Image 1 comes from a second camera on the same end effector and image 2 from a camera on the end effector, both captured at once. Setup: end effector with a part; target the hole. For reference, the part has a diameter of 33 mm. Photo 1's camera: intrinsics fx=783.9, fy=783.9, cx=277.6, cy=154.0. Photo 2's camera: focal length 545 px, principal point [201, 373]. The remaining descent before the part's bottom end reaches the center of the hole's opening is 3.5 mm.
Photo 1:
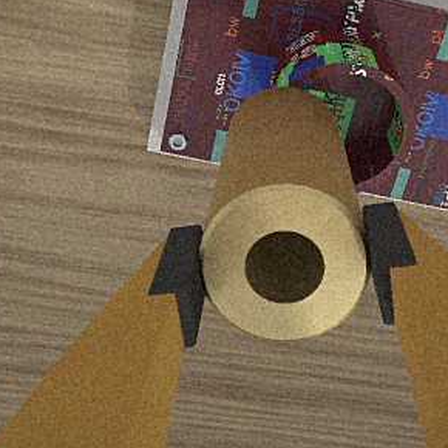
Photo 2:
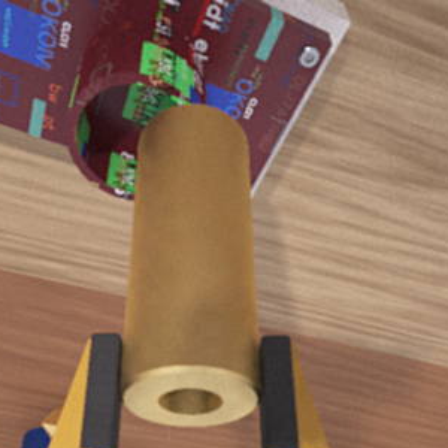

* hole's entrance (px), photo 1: [342, 131]
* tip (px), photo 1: [284, 142]
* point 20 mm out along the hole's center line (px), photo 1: [349, 161]
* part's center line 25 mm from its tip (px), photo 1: [284, 170]
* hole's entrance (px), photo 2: [136, 143]
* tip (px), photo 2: [193, 152]
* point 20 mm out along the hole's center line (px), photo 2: [131, 184]
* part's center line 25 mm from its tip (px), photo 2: [192, 216]
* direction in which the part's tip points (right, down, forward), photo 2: [0.00, -0.89, 0.45]
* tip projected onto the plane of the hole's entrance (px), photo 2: [193, 145]
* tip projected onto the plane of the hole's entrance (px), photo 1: [283, 137]

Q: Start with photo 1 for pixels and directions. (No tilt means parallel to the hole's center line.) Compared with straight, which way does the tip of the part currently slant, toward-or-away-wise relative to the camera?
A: Away from the camera

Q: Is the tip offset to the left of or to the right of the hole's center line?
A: left

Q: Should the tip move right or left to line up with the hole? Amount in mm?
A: 17.3 mm right
